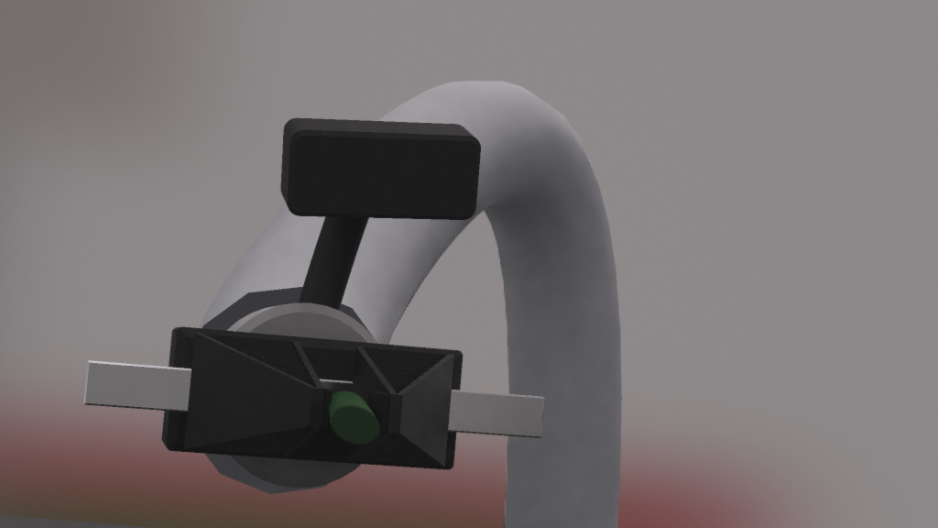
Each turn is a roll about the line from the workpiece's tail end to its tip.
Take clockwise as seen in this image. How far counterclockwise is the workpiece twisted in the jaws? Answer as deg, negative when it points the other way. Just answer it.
-17
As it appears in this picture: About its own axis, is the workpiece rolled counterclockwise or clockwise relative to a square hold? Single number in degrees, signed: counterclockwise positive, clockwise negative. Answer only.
-17
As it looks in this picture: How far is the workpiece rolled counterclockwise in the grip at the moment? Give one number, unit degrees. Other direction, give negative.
-17
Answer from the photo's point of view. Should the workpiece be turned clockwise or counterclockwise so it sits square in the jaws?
Counterclockwise
